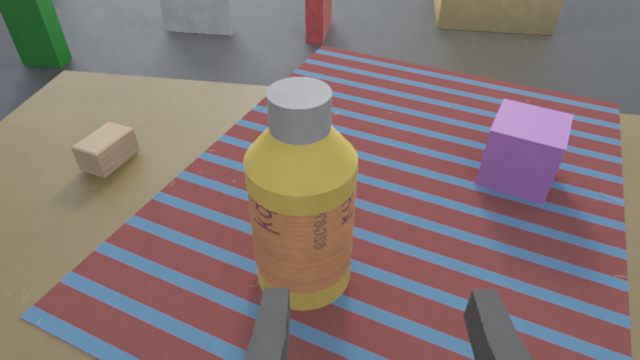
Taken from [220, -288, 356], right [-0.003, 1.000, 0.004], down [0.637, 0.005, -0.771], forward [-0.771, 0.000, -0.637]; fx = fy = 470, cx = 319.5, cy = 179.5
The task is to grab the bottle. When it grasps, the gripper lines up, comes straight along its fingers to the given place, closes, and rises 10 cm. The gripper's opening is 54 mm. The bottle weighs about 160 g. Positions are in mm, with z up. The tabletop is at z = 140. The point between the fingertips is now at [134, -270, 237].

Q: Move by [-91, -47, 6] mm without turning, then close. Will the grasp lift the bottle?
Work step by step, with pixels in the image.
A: Open fingertips: [195, 122] and [316, 123]
Their height above the table: 102 mm
Way in: a finger hits the bottle at [316, 153].
Answer: No.

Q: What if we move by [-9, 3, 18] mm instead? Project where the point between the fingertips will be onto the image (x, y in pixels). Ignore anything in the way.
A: [391, 241]

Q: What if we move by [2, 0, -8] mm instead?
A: [377, 321]

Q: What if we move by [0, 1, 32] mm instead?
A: [392, 229]

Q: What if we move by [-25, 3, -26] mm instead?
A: [374, 288]

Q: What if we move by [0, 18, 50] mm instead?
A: [473, 174]
